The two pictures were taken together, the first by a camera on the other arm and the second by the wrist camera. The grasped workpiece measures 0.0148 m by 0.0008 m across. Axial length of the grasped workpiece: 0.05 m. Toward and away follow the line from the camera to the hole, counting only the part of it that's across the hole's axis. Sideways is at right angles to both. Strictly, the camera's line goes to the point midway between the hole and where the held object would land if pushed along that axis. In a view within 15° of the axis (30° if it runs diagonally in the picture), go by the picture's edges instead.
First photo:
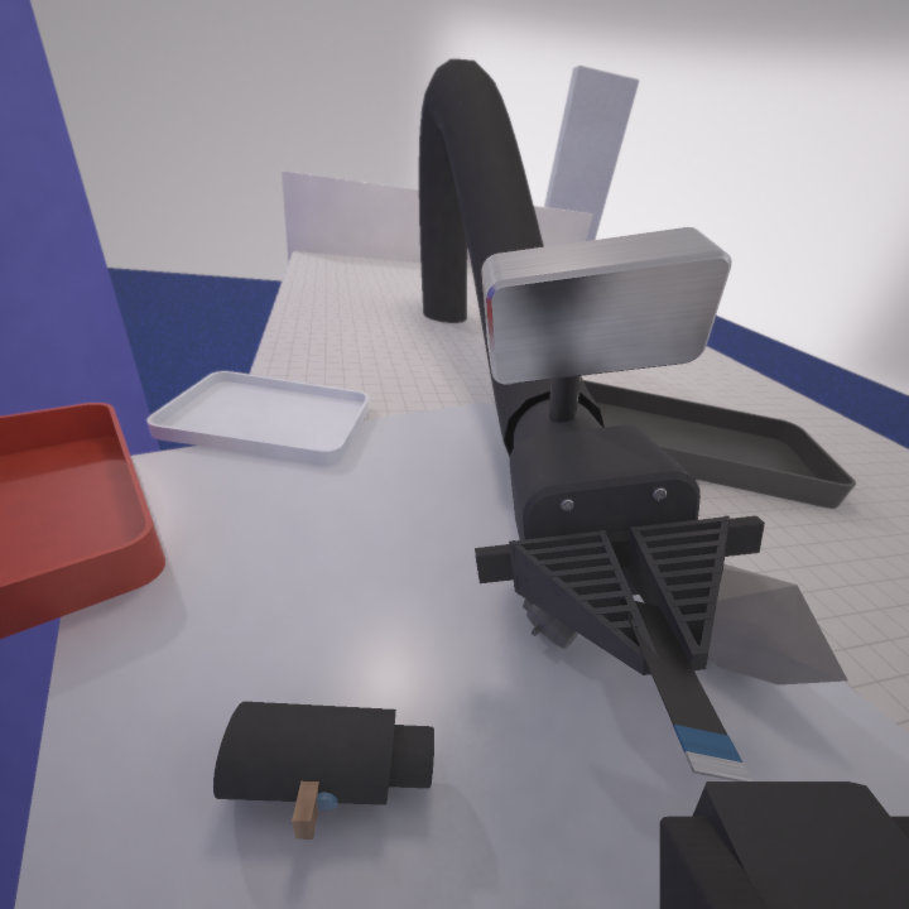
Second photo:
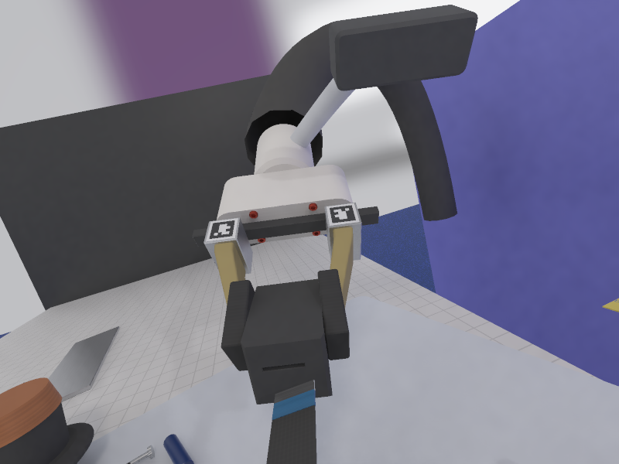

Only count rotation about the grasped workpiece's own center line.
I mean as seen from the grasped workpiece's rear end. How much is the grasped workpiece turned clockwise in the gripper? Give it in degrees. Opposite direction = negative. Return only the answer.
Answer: -25.7
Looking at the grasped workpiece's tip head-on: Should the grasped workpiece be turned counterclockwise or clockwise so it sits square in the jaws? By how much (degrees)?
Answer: 25.7° counterclockwise
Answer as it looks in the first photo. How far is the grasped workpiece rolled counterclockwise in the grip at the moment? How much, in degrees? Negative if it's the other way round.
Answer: -25.7
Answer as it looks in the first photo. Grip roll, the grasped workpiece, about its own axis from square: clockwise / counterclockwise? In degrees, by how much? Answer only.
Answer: 25.7° clockwise
